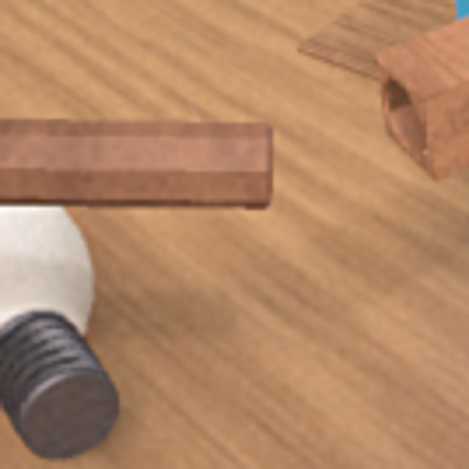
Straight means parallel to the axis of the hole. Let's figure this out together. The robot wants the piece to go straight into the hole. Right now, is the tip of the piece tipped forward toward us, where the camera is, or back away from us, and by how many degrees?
Forward toward us, 12 degrees.

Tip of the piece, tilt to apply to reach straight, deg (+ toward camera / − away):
-12°

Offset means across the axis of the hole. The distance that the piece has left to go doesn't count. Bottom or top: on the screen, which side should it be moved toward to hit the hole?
bottom

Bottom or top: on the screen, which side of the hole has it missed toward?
top

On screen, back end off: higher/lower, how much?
Higher, 24°

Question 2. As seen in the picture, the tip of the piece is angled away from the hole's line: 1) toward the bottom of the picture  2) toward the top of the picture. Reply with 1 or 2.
1

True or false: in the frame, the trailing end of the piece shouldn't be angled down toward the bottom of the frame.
False
